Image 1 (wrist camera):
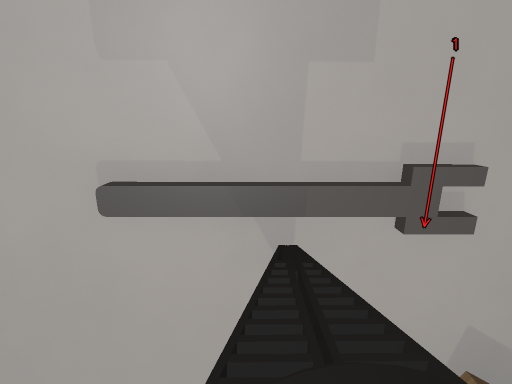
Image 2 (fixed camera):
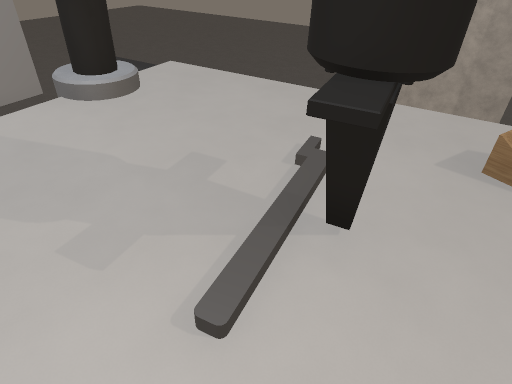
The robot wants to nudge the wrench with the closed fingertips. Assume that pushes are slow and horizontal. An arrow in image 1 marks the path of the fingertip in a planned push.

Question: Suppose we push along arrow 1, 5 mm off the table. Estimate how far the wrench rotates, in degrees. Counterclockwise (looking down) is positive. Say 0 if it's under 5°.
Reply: -20
